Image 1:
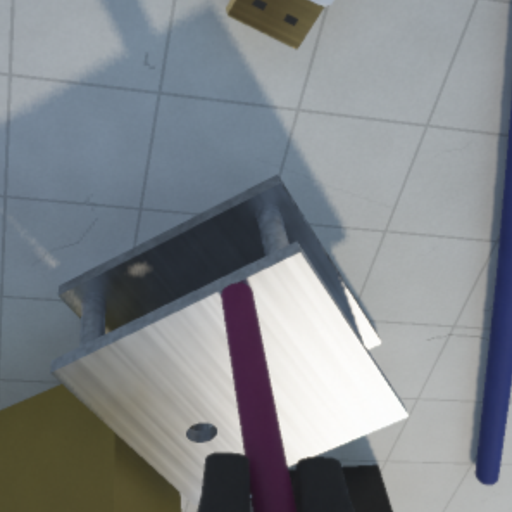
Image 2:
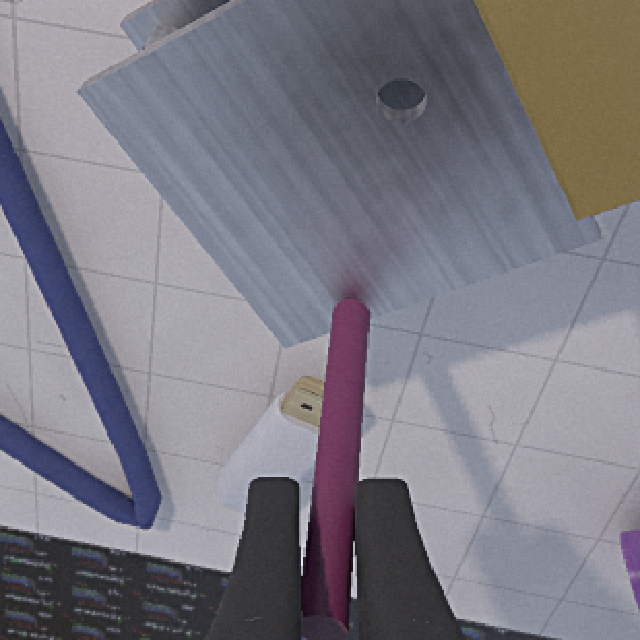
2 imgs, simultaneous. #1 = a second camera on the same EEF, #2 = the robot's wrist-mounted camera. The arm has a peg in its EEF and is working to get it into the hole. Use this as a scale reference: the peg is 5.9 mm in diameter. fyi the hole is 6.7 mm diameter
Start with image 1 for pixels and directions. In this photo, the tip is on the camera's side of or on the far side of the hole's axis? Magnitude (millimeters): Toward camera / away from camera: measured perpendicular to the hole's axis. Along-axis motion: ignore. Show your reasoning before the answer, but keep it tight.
Image 1: tip at (237,294), hole at (201,432)
Image 2: tip at (351,313), hole at (401,101)
Let g be the gap along the axis, d the offset away from image 1's camera, and s the offset to the right in image 1
s ≈ 10.3 mm
In image 1 it looks -23.0 mm out along the axis: 0.8 g + 0.6 d - 0.02 s = -23.0
In image 2 it looks 33.7 mm out along the axis: 0.51 g - 0.86 d + 0.09 s = 33.7
Solving: g = 0.1 mm, d = -38.1 mm
Answer: Camera's side, 38.1 mm
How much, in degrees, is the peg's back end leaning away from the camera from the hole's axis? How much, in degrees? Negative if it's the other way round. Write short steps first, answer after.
If it were straight, the peg would be seen about 44° from end-on
It's seen about 44° from end-on
Its back end leans 44 - 44 = 0°
Answer: 0
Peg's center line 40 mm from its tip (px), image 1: (271,492)
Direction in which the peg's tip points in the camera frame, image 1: [-0.11, -0.58, 0.81]
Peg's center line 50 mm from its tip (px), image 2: (322,622)
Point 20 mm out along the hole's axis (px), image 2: (397,190)
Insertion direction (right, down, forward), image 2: [0.14, -0.58, 0.81]
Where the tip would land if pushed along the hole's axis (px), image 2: (351,312)
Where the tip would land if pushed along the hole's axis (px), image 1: (236,294)
